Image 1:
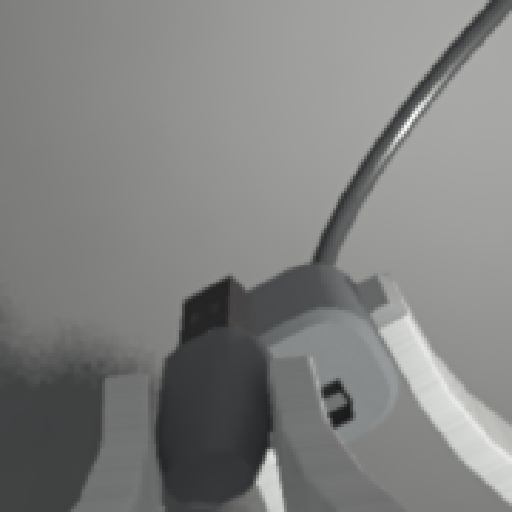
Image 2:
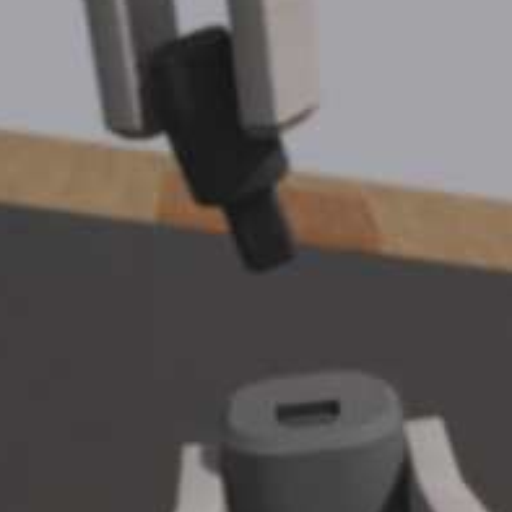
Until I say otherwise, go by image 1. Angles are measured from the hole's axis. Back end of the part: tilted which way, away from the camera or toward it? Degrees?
Away from the camera, 15°

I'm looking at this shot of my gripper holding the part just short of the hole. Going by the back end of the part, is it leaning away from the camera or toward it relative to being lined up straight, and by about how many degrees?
Away from the camera, 15°

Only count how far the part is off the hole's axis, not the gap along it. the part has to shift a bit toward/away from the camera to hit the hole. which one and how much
away, 26.6 mm

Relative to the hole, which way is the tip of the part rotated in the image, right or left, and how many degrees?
Right, 9 degrees

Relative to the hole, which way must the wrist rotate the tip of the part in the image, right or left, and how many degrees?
Left, 9 degrees

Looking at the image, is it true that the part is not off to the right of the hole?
Yes

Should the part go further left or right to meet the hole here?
right

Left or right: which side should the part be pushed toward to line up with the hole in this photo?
right

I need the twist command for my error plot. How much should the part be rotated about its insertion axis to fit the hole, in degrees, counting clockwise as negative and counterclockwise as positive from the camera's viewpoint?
-7°

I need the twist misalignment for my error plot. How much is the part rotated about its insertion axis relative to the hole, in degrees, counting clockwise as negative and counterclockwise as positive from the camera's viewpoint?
7°
